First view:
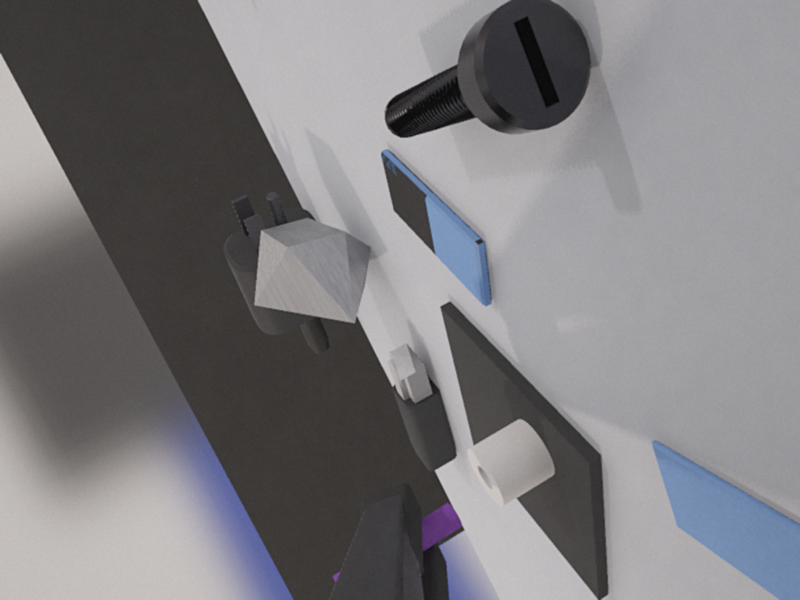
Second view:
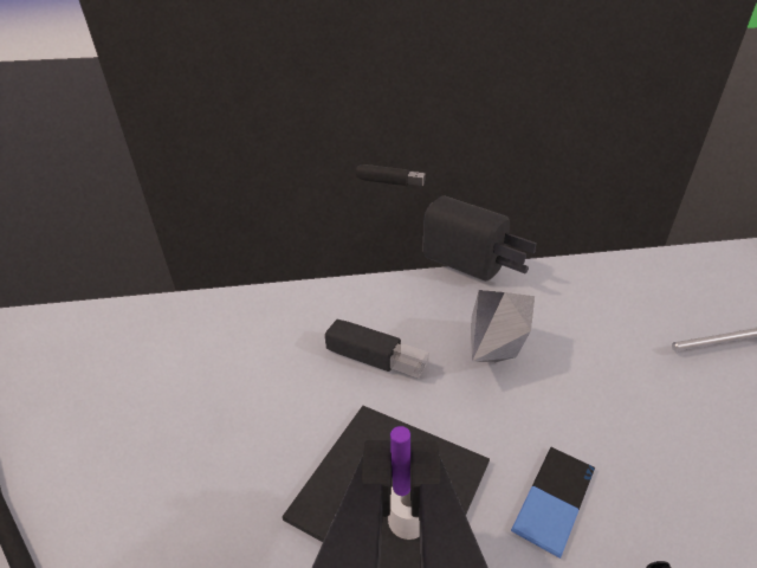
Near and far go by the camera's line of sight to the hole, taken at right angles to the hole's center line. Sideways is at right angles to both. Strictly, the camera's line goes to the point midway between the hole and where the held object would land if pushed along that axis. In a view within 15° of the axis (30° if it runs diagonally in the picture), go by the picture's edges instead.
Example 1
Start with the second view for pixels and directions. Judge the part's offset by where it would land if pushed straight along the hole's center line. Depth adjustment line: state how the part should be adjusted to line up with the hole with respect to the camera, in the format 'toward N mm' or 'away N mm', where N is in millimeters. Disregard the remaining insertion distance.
away 2.4 mm

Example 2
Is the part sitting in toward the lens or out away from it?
in

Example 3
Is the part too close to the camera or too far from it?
Too close

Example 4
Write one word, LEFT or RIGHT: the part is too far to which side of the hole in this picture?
LEFT

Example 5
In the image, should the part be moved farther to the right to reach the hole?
Yes

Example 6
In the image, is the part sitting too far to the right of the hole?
No
